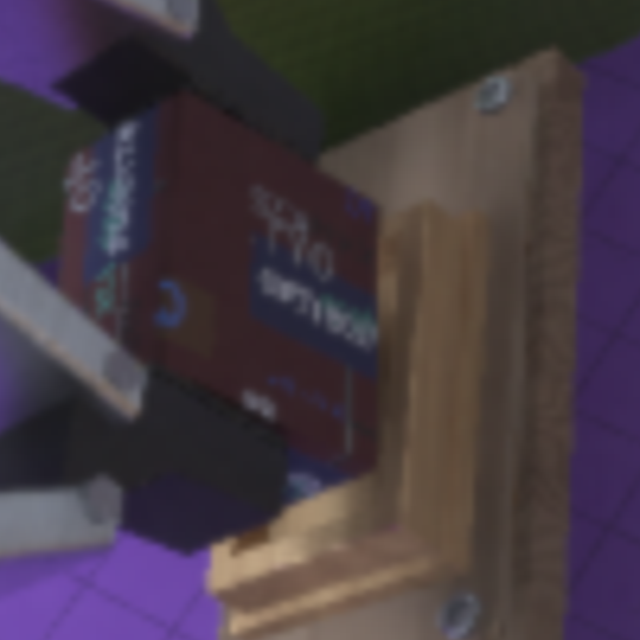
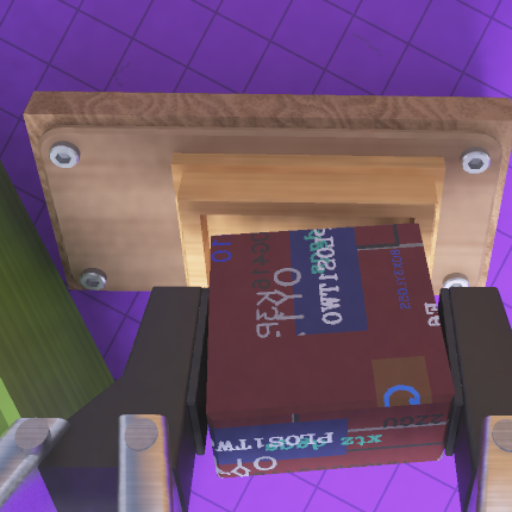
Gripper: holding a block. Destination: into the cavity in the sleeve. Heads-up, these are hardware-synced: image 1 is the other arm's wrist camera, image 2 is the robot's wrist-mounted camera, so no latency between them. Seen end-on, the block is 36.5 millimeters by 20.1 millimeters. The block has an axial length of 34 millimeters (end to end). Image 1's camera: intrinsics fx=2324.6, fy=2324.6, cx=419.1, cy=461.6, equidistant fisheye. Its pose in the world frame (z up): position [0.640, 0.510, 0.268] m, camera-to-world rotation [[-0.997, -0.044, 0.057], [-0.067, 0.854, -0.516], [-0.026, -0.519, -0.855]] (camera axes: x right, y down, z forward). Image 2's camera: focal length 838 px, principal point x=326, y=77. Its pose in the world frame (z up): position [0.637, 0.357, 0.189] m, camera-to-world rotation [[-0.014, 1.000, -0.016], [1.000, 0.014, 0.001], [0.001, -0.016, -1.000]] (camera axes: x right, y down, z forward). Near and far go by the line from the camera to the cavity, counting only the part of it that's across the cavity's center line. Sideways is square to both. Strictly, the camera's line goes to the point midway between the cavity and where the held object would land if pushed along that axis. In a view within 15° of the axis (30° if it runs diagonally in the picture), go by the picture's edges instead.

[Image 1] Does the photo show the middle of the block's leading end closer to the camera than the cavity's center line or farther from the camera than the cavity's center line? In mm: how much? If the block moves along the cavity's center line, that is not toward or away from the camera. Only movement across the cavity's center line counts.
closer, 5.9 mm
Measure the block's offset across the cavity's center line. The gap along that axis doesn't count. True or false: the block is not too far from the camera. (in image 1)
True
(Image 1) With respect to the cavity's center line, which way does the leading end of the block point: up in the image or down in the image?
up
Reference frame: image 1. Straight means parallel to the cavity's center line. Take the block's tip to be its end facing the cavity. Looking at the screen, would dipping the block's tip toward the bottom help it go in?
Yes
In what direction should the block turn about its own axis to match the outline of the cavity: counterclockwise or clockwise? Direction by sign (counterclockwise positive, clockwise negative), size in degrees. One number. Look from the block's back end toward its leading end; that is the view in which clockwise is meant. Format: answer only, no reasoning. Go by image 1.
0
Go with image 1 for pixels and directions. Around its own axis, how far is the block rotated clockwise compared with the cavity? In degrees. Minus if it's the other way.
0
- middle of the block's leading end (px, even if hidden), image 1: x=322, y=363
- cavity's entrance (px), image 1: x=317, y=392
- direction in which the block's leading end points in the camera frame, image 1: [0.68, 0.34, 0.65]
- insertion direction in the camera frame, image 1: [0.63, 0.44, 0.65]
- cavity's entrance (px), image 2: x=307, y=259
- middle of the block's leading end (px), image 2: x=315, y=261
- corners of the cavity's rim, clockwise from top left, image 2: x=199, y=214, x=414, y=217, x=406, y=299, x=208, y=297
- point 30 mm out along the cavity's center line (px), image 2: x=302, y=398
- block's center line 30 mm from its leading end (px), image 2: x=329, y=417
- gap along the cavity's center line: 6.3 mm
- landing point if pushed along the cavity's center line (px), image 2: x=316, y=236
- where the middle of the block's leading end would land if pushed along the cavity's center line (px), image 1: x=355, y=387
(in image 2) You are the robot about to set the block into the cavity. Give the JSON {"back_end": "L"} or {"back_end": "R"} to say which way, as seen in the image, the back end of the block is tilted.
{"back_end": "R"}
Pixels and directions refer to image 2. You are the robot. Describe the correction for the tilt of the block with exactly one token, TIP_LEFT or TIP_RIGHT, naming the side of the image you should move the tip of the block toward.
TIP_RIGHT
